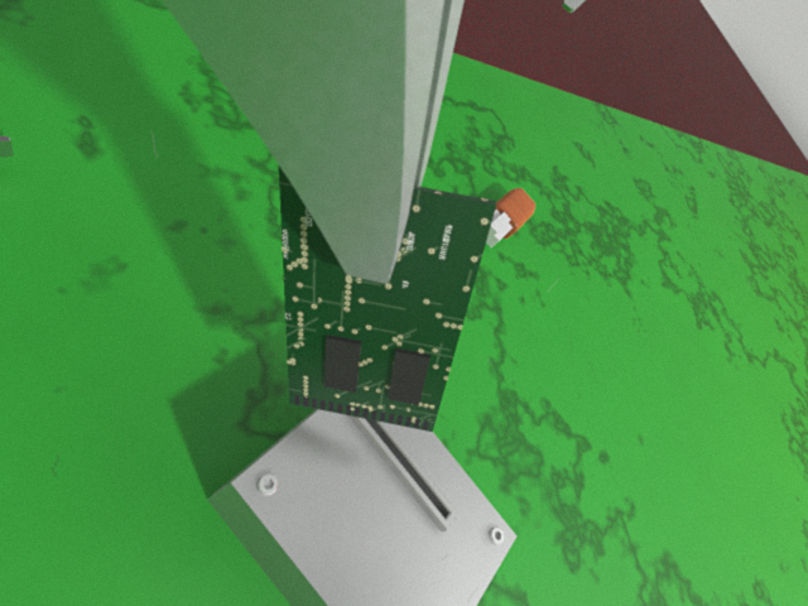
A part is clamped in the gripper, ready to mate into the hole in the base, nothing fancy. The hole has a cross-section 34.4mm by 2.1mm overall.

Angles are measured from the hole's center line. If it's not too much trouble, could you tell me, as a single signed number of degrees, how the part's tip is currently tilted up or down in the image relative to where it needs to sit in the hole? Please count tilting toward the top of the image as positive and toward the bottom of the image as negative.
-28°

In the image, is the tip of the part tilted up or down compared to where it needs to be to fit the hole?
down

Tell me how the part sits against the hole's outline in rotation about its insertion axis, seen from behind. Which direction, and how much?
Counterclockwise, 29 degrees

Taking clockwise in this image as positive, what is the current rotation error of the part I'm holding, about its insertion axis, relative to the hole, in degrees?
-29°

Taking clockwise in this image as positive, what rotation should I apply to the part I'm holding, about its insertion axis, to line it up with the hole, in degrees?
+29°

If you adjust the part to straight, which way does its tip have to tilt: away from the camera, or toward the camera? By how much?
Toward the camera, 9 degrees

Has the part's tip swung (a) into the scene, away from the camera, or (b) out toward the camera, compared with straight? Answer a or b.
a

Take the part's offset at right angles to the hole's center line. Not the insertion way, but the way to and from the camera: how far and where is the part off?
12 mm too close to the camera

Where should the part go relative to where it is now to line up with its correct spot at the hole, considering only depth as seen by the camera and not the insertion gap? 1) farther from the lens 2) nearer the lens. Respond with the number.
1

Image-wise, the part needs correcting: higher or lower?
Lower

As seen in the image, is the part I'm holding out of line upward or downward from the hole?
upward
